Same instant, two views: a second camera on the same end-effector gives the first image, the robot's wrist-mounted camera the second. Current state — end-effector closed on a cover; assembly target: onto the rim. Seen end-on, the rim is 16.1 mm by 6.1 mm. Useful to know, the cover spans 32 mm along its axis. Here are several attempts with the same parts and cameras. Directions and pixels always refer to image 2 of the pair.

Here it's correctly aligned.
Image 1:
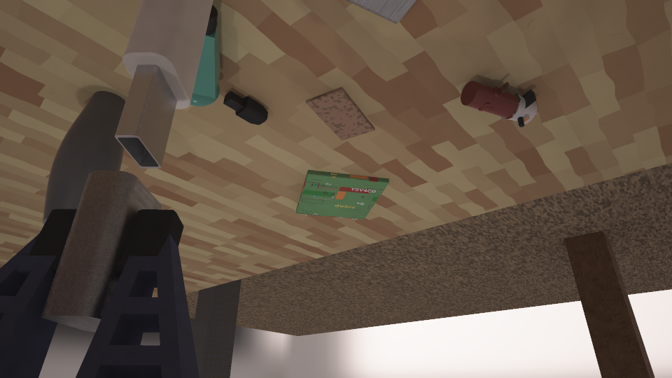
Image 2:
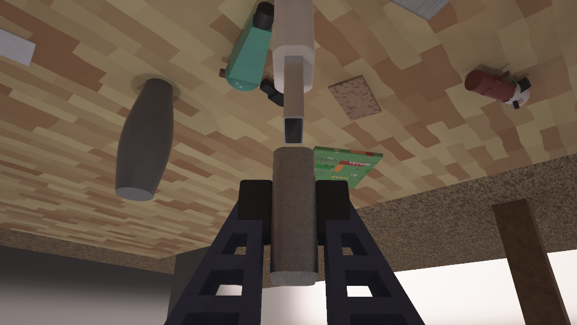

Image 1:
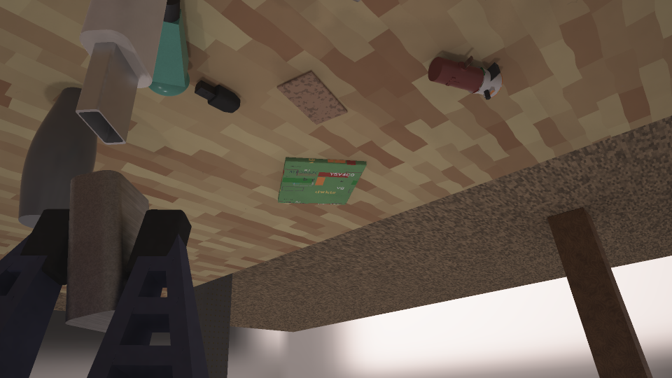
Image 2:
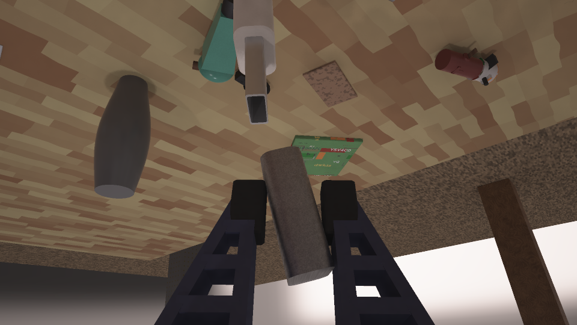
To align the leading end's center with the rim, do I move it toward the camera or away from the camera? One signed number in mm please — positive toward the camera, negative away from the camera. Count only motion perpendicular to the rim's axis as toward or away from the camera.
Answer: 0.2
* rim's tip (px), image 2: [257, 110]

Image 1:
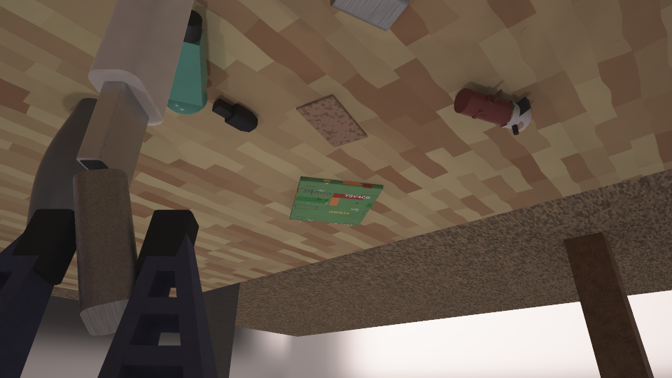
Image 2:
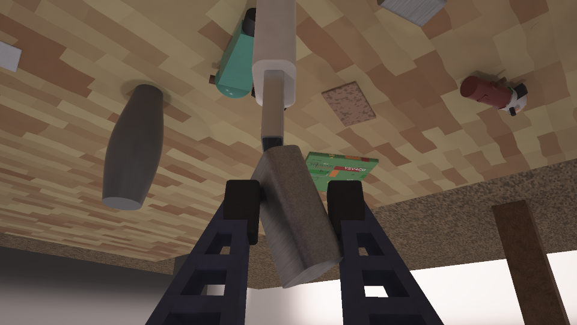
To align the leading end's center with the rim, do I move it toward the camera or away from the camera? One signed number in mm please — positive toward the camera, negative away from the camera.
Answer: 2.0
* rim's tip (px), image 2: [272, 150]

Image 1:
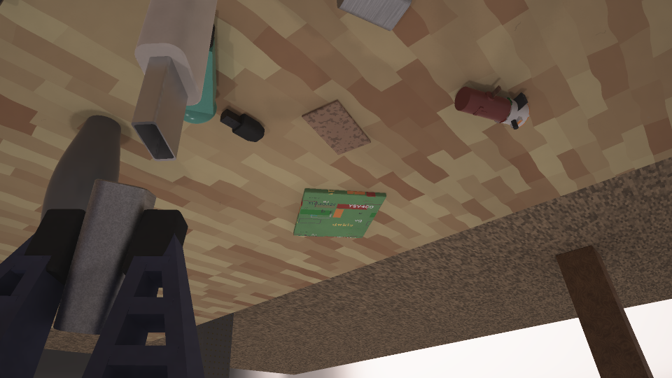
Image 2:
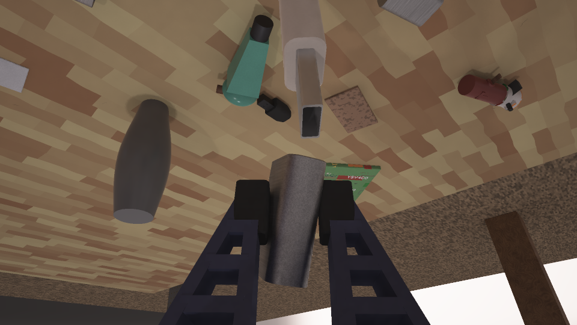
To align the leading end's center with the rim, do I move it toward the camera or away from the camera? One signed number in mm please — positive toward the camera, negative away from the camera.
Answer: 1.6
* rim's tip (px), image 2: [311, 122]
